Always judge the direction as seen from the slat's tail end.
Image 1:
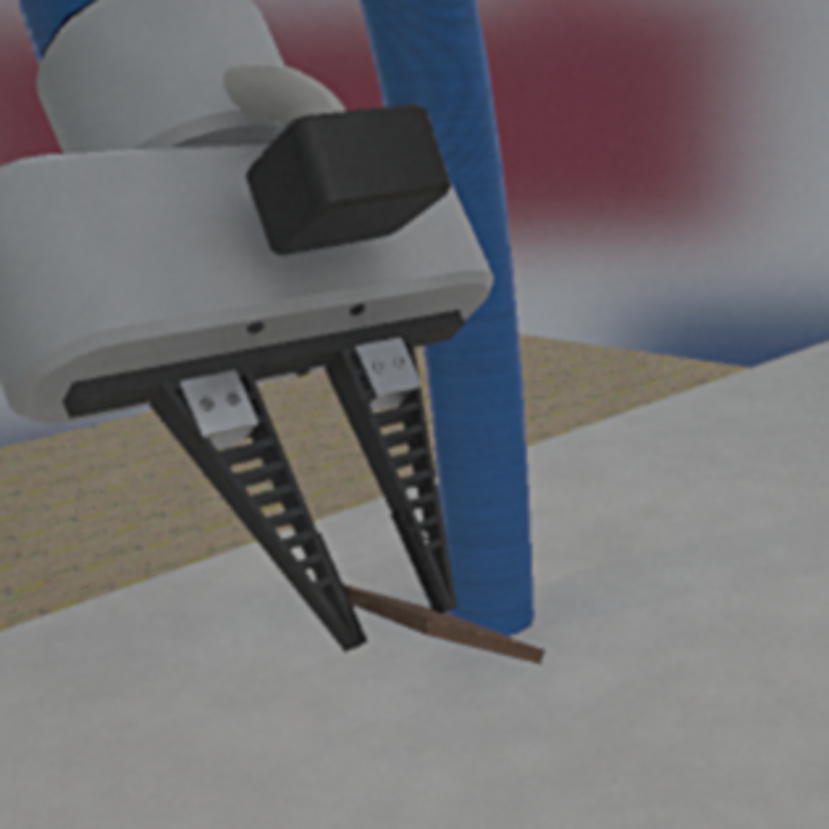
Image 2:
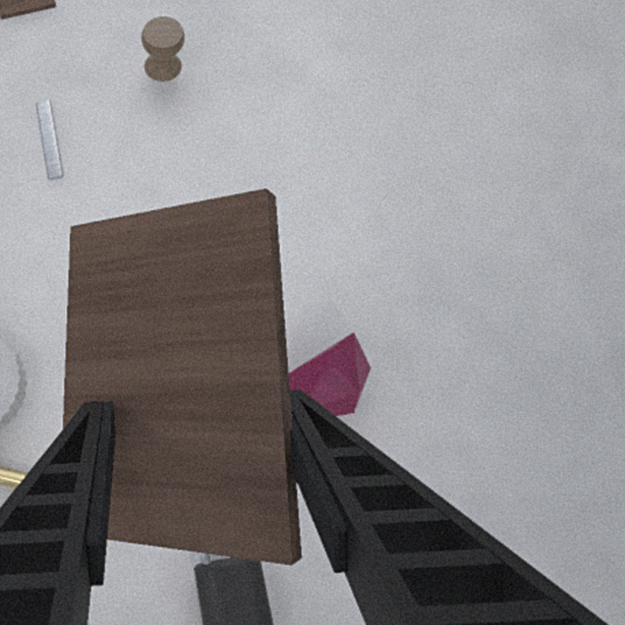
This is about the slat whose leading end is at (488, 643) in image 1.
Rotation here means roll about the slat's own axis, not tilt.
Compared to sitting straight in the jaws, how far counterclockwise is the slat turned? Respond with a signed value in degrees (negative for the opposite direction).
29.8
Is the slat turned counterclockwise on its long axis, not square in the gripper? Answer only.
Yes
